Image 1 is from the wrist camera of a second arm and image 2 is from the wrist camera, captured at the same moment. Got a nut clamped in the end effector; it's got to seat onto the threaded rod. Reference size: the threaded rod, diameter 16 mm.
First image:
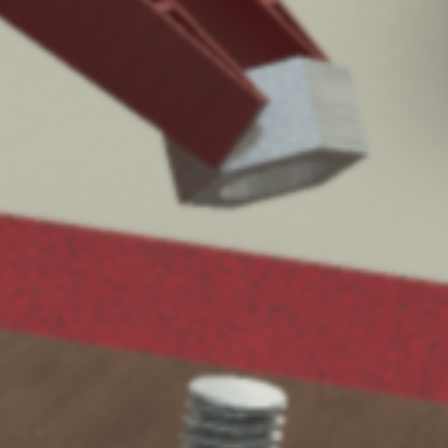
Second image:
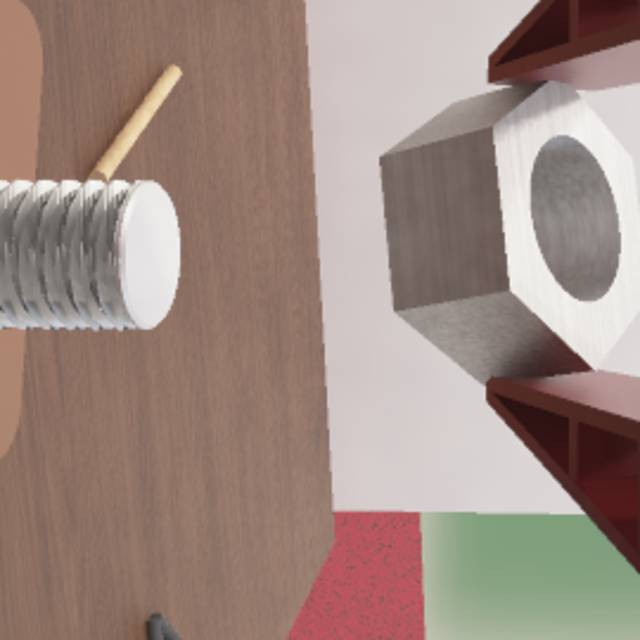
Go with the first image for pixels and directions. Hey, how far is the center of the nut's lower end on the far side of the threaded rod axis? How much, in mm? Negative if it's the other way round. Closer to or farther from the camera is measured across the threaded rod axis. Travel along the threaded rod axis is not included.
1.1
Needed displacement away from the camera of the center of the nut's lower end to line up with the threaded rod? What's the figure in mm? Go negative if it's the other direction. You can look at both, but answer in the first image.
-1.1
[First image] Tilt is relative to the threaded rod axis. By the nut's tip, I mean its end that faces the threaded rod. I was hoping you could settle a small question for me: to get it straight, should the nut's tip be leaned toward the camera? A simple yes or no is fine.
No
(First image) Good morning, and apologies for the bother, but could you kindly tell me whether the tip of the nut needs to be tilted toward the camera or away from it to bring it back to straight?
Away
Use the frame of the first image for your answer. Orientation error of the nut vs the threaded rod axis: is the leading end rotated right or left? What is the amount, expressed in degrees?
right, 21 degrees
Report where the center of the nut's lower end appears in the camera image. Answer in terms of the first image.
(274, 180)
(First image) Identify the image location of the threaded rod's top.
(237, 389)
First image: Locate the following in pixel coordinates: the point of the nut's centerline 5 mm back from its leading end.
(266, 148)
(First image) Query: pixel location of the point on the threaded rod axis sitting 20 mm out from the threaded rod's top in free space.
(254, 262)
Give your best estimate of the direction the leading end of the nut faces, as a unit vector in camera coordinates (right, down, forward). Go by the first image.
[0.23, 0.97, -0.02]
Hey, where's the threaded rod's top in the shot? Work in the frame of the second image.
(154, 255)
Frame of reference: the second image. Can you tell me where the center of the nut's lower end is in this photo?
(466, 241)
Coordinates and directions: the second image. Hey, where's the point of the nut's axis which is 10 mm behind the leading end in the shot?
(546, 224)
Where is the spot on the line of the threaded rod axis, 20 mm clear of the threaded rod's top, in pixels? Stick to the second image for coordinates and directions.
(345, 256)
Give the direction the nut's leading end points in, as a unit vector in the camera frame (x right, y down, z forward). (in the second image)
[-0.84, 0.18, 0.51]
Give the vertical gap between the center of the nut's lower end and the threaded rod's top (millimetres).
32.4 mm
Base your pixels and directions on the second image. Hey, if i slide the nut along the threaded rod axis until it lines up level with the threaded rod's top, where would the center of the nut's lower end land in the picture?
(157, 240)
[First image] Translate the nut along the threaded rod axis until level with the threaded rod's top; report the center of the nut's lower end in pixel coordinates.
(245, 388)
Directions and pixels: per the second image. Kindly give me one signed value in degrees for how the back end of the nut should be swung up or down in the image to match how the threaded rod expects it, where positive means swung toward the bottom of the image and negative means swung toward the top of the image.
+10°
